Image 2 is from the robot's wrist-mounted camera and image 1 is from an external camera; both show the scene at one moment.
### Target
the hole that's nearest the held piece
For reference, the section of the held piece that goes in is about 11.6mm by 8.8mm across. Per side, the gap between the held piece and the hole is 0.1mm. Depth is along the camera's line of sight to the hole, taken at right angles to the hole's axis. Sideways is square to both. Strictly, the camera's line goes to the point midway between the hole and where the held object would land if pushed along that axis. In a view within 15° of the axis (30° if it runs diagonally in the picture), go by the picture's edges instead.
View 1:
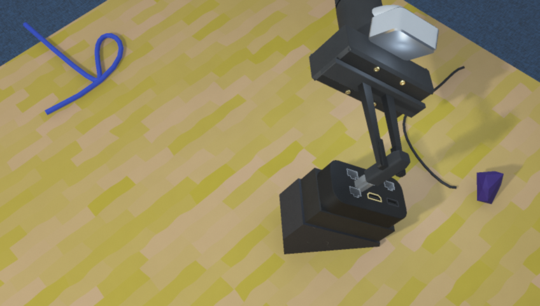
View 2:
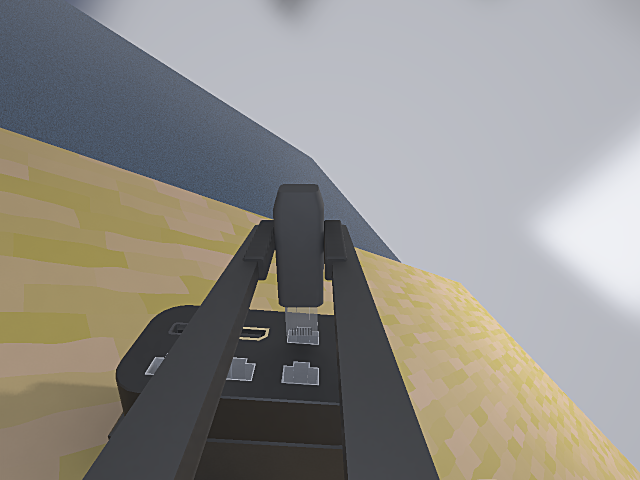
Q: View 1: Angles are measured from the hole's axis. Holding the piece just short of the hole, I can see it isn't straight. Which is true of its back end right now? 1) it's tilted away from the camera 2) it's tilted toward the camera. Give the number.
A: 1
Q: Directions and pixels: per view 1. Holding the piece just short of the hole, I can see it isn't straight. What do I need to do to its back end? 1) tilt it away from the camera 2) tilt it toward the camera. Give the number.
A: 2
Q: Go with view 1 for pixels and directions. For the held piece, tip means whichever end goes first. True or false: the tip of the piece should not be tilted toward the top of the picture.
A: True
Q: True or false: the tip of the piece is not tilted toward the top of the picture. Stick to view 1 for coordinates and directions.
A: False
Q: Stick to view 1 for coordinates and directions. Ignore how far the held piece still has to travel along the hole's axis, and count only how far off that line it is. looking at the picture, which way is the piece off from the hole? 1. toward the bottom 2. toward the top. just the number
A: 2
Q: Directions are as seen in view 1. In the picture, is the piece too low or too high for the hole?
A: It's too high in the picture.
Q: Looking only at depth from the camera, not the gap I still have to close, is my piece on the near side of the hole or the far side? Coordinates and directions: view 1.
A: It's on the far side.
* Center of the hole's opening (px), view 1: (355, 191)
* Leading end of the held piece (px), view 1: (359, 186)
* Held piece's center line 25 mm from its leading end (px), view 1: (379, 173)
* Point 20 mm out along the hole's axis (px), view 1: (369, 180)
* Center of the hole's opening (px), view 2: (303, 337)
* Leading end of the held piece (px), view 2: (302, 330)
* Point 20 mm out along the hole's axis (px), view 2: (306, 294)
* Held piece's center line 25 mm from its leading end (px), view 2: (300, 273)
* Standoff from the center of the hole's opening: 5.5 mm
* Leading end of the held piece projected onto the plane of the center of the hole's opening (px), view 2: (301, 341)
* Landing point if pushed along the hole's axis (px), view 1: (355, 188)
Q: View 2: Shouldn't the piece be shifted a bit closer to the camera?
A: No
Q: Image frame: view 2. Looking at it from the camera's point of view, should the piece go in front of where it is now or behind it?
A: behind
